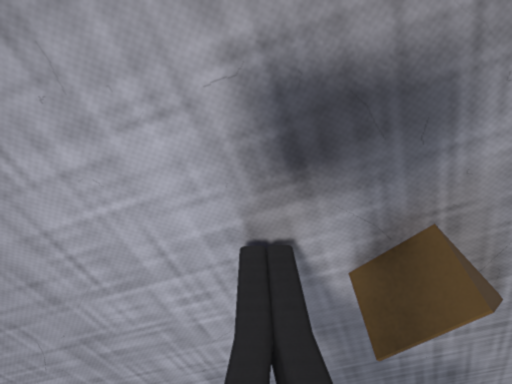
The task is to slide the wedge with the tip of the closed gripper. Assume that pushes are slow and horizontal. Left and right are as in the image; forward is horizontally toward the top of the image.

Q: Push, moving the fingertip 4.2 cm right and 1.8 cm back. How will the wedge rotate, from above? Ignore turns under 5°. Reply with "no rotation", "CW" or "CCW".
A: CCW

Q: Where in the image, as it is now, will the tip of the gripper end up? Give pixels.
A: (367, 290)

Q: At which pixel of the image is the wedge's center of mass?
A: (430, 300)

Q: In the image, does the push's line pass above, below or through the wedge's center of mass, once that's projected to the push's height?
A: Below it
